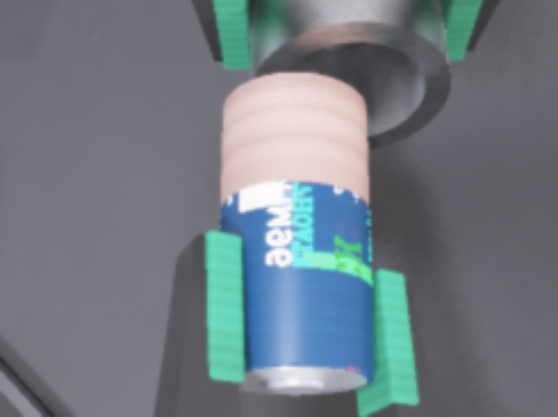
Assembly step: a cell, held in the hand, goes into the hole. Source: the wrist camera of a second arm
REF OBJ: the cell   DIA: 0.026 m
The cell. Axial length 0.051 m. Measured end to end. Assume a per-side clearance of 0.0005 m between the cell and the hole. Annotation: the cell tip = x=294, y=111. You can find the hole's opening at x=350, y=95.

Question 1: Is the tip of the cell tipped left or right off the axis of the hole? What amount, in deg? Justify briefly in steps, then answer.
Tip at x=294, y=111
50 mm back along its center line: x=295, y=382
If it were straight, that would be at x=306, y=373
The difference has a component of 13.0 px left
At about 6.23 px/mm, that's 13.0 / 6.23 = 2.1 mm
Its tail end leans asin(2.1 / 50) = 2° that way, so its tip points right
Answer: right, 2°
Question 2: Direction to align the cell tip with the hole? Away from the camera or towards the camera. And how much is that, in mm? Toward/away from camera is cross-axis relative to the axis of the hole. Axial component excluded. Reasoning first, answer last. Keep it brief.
Tip at x=294, y=111, hole at x=350, y=95
Gap along the axis ≈ 2.1 mm
Pushed straight in, it lands at x=294, y=102
Its miss has a component of 3.0 px away from the camera
Scale that way ≈ 3.5 px/mm
Offset = 3.0 / 3.5 = 0.9 mm
Answer: towards, 0.9 mm
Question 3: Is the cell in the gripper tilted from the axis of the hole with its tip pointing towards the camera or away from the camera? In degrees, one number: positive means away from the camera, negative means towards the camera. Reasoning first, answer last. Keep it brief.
If it were straight, the cell would be seen about 53° from end-on
It's seen about 59° from end-on
Its tail end leans 59 - 53 = 6° away from the camera, so its tip points towards the camera
Answer: -6
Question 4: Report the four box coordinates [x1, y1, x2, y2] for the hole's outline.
[276, 42, 425, 139]
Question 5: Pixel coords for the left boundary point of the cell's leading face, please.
x=224, y=114
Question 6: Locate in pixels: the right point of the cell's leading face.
x=366, y=109
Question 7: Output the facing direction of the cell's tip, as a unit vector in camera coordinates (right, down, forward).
[-0.01, -0.96, 0.28]
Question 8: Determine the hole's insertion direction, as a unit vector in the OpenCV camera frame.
[-0.04, -0.92, 0.39]
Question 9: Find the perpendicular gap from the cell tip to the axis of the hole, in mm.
10.4 mm
